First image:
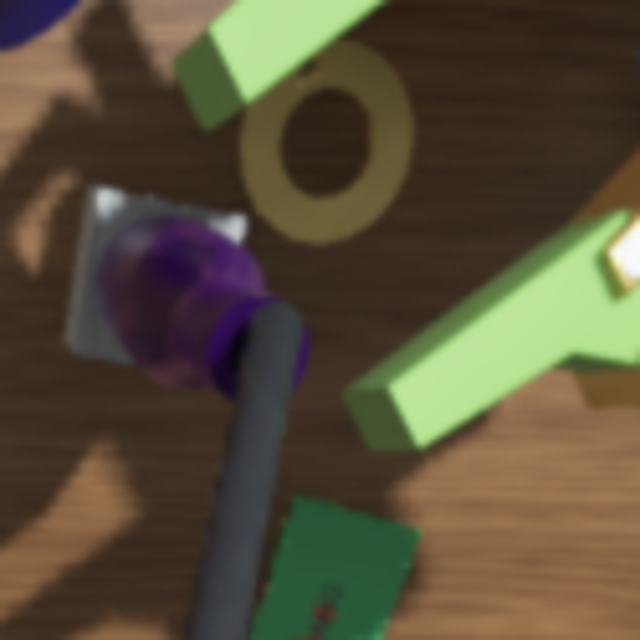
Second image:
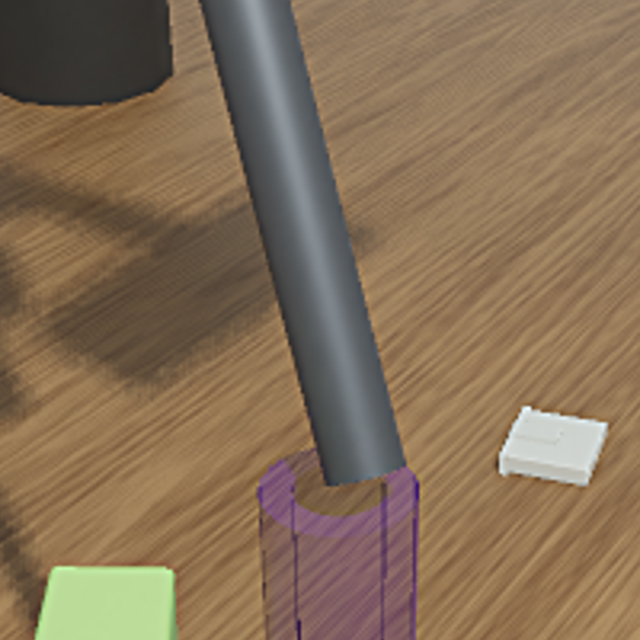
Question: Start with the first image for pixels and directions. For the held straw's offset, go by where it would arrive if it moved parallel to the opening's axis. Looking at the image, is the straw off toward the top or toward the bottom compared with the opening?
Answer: It's off toward the top of the image.
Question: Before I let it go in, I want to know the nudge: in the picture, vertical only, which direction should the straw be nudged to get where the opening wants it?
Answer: Down
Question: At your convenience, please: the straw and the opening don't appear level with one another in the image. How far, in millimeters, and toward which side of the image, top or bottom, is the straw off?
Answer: Toward the top, 3.5 mm
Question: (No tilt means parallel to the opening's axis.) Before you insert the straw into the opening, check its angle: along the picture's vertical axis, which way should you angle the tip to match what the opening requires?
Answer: Down
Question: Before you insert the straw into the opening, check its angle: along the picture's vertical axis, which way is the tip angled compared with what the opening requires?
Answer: Up
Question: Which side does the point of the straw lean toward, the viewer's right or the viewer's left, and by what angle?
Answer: The viewer's right, 13.8°
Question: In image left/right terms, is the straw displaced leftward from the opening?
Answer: No
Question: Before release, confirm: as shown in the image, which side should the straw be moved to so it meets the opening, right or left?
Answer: Left
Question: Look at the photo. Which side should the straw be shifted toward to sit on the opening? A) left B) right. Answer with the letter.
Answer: A
